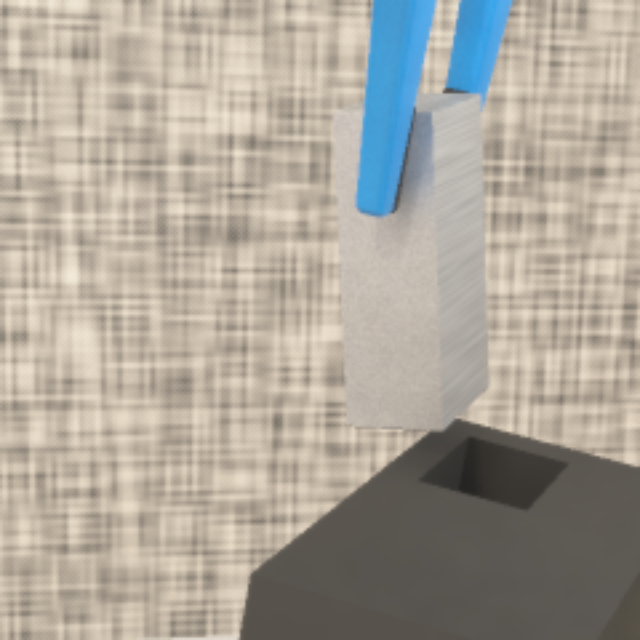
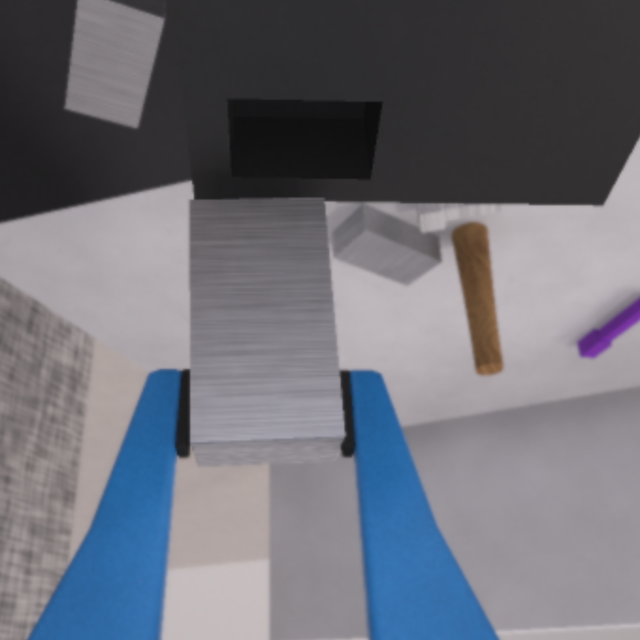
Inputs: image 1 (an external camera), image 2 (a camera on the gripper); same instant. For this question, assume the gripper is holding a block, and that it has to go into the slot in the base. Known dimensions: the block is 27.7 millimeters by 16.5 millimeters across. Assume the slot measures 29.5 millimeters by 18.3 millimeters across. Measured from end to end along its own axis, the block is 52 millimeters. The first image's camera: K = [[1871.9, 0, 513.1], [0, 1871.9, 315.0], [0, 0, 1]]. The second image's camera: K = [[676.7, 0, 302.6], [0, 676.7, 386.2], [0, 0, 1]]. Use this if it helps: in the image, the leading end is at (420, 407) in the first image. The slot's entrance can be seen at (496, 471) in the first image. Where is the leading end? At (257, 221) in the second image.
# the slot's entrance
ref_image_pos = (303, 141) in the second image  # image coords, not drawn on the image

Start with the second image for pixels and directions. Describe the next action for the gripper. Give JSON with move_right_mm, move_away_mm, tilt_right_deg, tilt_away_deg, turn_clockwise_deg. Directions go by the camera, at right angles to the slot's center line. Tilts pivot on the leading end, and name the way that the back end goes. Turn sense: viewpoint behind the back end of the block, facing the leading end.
{"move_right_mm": 9.7, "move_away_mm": -17.0, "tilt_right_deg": -2, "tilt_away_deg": -12, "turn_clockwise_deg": 0}
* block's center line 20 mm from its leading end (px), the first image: (416, 292)
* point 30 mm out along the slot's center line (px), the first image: (531, 297)
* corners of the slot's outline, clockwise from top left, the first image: (417, 480), (468, 436), (569, 463), (527, 510)
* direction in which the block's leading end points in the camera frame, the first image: [0.02, 0.97, 0.22]
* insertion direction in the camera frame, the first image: [-0.19, 0.95, 0.23]
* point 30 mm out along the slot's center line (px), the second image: (307, 249)
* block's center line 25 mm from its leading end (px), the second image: (262, 324)
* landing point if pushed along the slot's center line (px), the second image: (258, 207)
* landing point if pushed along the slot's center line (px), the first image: (415, 431)
